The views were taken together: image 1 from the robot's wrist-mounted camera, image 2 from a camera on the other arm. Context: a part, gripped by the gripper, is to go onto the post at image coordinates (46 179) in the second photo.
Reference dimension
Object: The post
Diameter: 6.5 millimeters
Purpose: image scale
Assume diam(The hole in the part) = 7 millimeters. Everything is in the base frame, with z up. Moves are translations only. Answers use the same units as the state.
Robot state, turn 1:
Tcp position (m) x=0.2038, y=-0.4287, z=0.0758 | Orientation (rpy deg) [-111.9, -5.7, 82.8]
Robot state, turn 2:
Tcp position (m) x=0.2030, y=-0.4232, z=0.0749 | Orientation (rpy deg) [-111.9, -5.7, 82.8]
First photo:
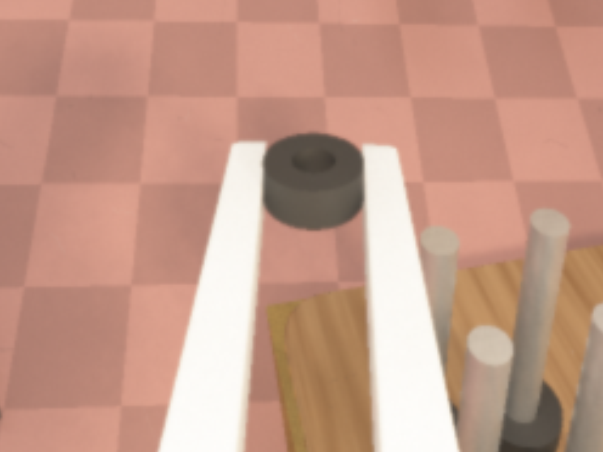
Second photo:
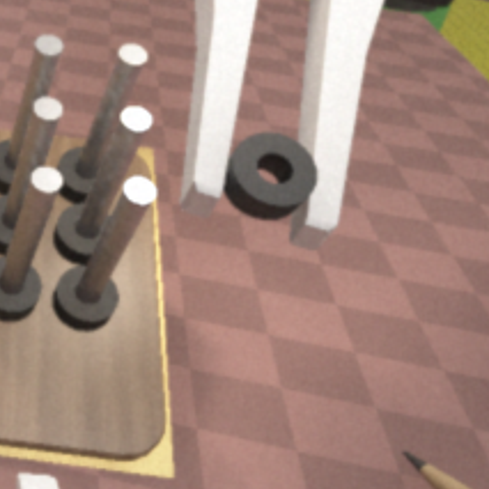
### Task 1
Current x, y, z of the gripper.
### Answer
x=0.2030, y=-0.4232, z=0.0749

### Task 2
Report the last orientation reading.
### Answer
[-111.9, -5.7, 82.8]

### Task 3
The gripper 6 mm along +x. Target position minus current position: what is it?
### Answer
x=0.0060, y=0.0000, z=0.0000

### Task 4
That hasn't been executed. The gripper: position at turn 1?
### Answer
x=0.2038, y=-0.4287, z=0.0758
